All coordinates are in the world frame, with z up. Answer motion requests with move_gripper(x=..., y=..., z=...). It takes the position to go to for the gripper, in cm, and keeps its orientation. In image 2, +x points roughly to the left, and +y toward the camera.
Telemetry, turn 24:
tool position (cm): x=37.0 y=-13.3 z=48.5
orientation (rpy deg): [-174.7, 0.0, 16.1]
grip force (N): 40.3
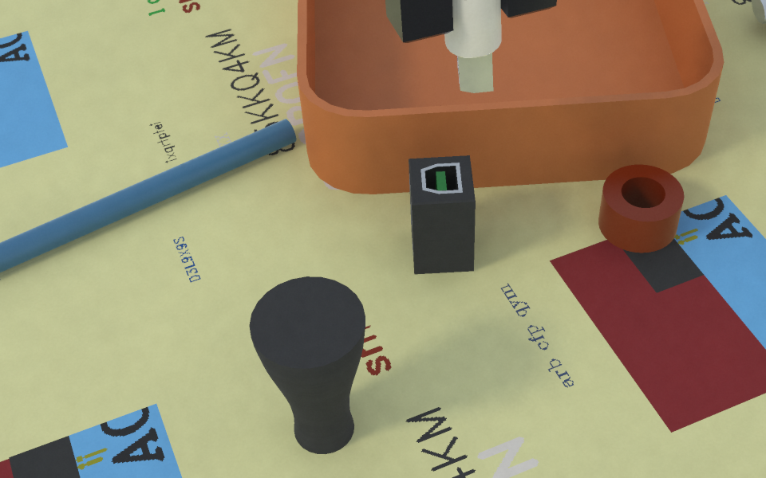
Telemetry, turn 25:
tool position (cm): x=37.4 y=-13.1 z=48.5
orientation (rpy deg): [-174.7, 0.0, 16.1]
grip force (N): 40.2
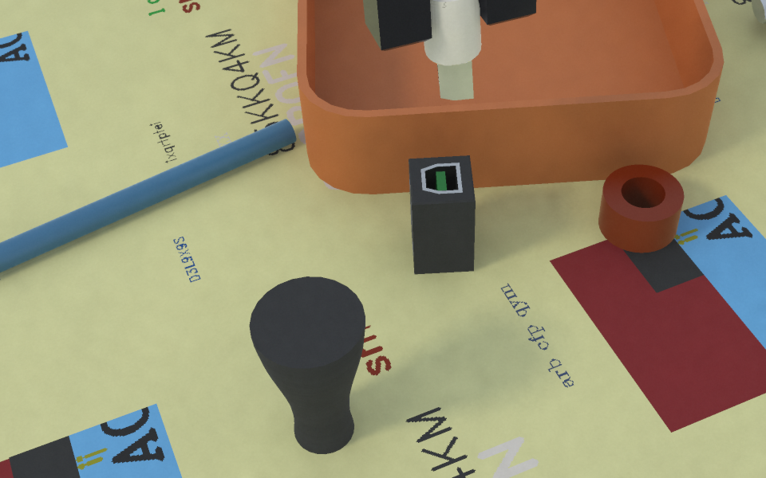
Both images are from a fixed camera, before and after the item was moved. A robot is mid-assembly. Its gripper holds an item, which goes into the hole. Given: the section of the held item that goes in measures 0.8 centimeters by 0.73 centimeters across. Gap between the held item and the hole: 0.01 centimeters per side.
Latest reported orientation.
[-174.7, 0.0, 16.1]
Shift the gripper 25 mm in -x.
move_gripper(x=34.9, y=-13.1, z=48.5)
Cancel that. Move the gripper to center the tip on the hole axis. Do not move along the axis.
move_gripper(x=37.8, y=-12.7, z=48.5)
